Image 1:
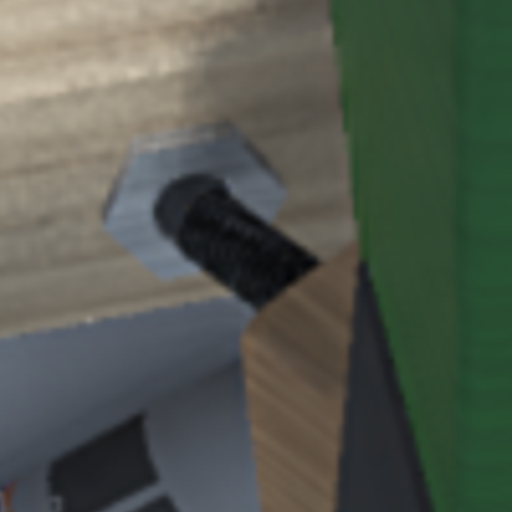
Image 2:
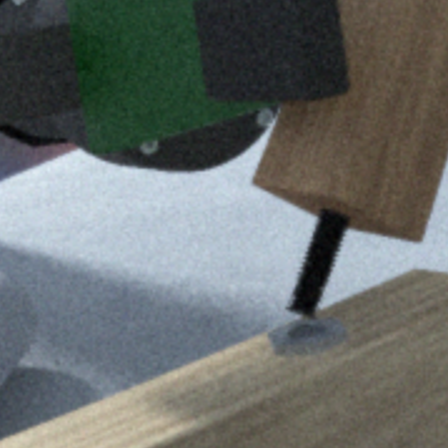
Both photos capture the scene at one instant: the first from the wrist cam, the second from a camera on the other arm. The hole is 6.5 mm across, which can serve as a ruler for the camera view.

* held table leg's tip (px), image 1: [200, 221]
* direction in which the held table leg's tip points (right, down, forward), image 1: [-0.66, -0.60, 0.46]

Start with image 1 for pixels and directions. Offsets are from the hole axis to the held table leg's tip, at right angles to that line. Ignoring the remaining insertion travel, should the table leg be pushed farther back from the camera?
Yes.

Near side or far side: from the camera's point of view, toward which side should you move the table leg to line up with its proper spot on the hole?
Far side
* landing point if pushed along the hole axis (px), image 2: [303, 329]
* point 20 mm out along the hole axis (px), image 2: [289, 219]
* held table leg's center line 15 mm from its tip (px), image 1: [335, 321]
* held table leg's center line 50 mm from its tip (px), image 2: [392, 53]
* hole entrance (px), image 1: [194, 210]
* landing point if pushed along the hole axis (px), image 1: [196, 198]

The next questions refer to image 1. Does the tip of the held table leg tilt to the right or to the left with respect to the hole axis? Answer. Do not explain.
left
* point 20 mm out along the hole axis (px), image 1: [229, 390]
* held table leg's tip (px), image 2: [300, 314]
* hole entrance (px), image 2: [306, 331]
